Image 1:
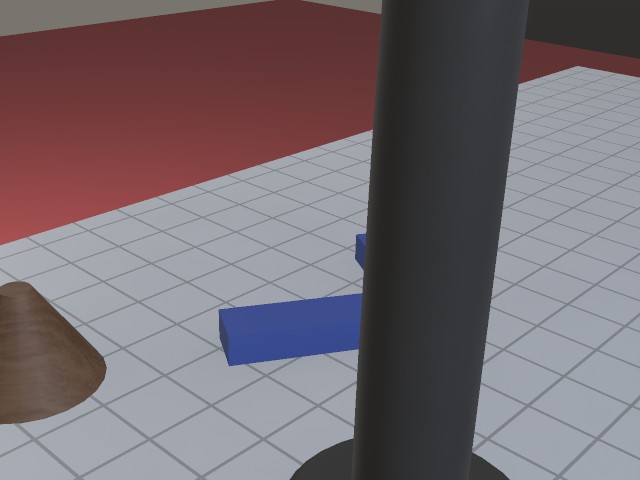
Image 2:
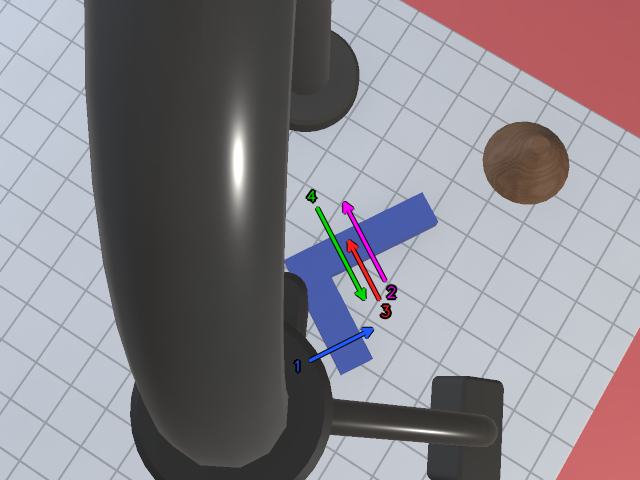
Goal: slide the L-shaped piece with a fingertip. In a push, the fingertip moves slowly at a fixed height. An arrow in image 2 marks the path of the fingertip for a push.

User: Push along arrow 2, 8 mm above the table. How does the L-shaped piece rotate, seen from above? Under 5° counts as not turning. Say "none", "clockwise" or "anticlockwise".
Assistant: anticlockwise
